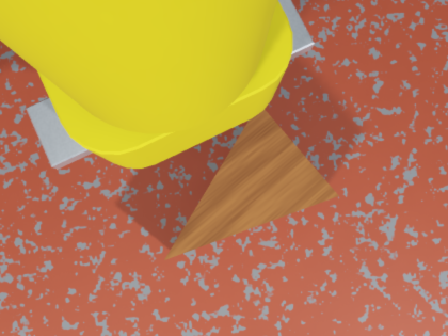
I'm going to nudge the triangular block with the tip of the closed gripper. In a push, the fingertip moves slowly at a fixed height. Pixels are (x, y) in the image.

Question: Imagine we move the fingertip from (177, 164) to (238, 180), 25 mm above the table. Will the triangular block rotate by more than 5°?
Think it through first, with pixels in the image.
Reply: In the image, it goes mostly right.
The center of mass is at (250, 188).
The push's line passes through the center of mass.
Pushing right, through the center of mass, slides it with almost no turn.
Answer: No
